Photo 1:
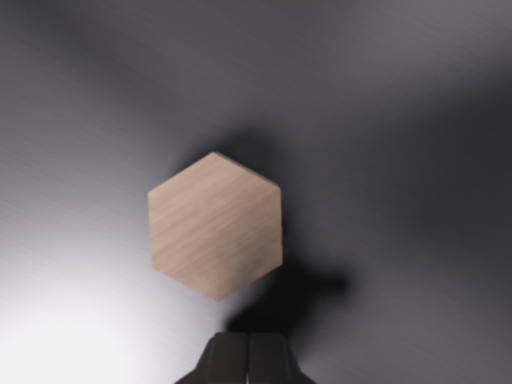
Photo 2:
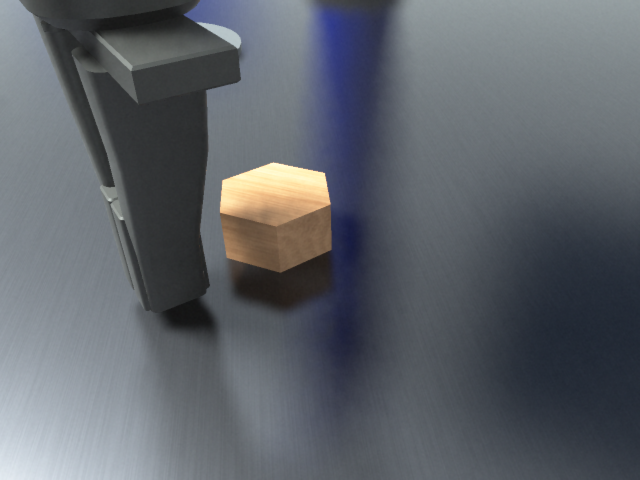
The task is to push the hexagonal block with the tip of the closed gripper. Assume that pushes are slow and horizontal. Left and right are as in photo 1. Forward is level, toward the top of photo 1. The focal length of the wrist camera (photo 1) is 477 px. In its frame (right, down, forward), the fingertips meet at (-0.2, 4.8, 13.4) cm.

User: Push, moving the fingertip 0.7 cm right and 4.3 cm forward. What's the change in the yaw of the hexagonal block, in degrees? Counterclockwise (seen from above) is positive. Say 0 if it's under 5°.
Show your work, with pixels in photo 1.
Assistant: The push goes from (248, 364) to (272, 212).
In photo 1, it goes mostly up.
The center of mass is at (218, 223).
The push's line passes right of the center of mass.
Pushing up, right of the center of mass, turns it counterclockwise.
Answer: 29

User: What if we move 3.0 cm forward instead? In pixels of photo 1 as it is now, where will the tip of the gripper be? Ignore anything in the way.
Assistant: (247, 259)
